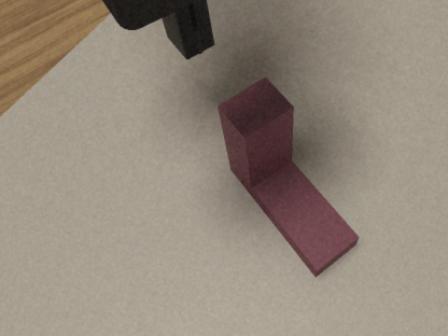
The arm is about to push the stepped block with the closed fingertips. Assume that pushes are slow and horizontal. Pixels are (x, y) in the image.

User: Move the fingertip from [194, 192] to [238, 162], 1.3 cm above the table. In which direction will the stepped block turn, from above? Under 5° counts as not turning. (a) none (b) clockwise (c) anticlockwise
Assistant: b
